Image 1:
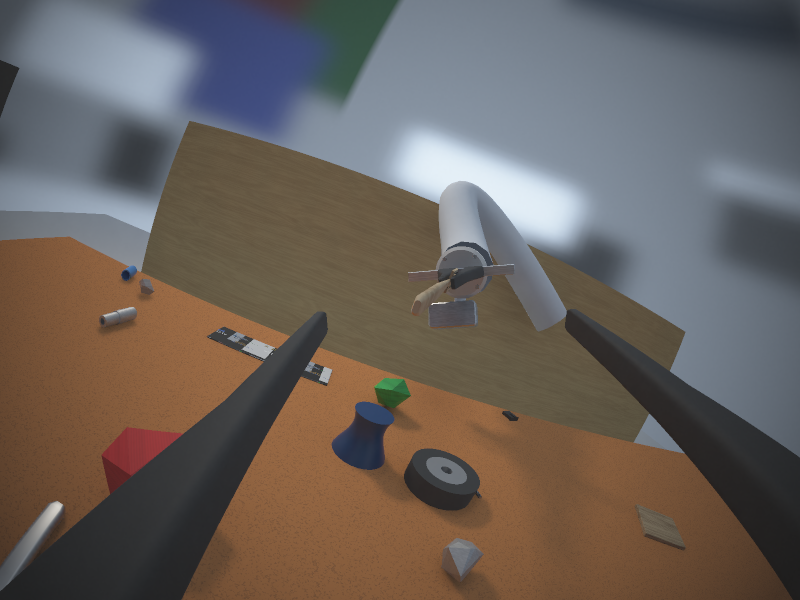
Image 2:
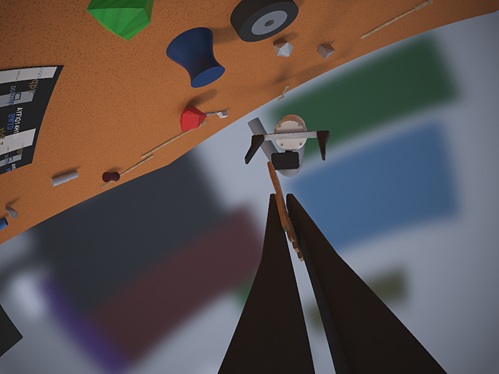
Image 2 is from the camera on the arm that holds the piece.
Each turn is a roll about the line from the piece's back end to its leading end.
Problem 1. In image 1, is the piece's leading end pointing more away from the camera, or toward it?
Toward
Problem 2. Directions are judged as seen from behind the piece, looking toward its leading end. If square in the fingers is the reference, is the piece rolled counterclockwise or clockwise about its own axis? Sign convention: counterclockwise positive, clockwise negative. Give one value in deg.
27
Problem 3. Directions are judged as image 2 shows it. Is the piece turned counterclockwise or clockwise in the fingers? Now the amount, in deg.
Counterclockwise, 27 degrees
